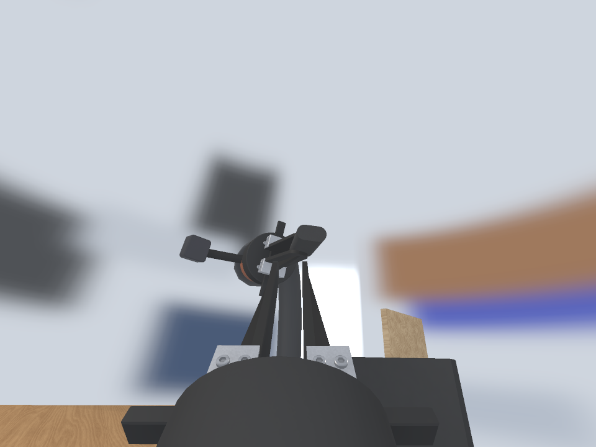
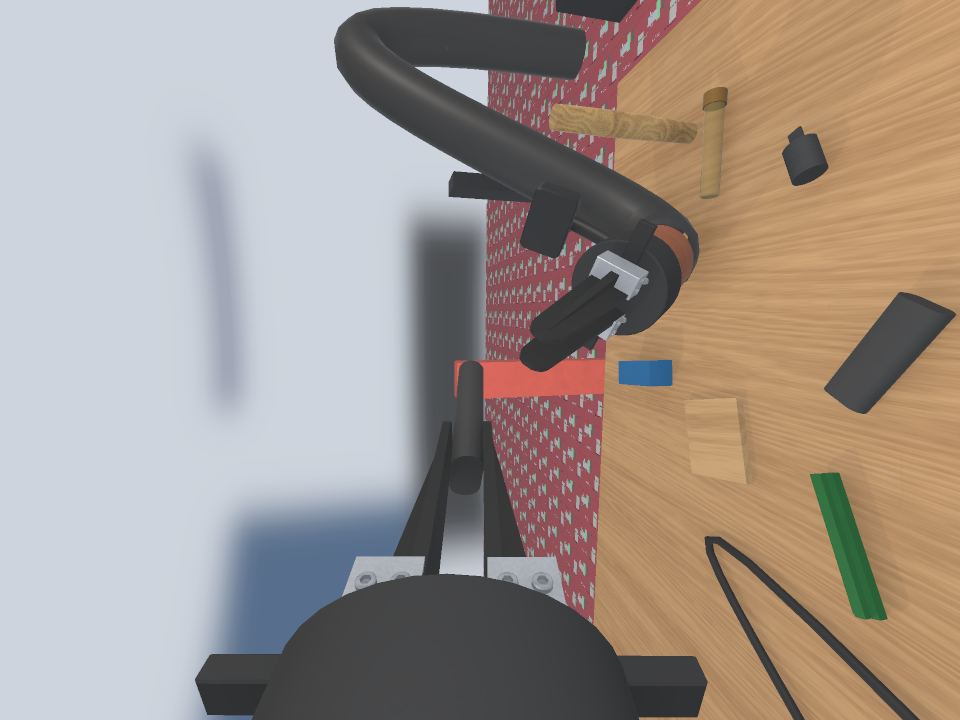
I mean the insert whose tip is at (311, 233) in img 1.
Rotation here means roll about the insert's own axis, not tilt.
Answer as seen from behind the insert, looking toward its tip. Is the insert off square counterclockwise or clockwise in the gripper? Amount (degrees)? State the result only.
6° clockwise
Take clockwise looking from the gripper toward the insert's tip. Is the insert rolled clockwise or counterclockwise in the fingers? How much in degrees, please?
6° clockwise
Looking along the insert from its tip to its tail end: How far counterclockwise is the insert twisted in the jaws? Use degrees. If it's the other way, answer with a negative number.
+6
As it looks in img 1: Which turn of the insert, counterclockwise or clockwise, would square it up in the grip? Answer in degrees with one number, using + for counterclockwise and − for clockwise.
-6
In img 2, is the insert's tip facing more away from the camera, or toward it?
away
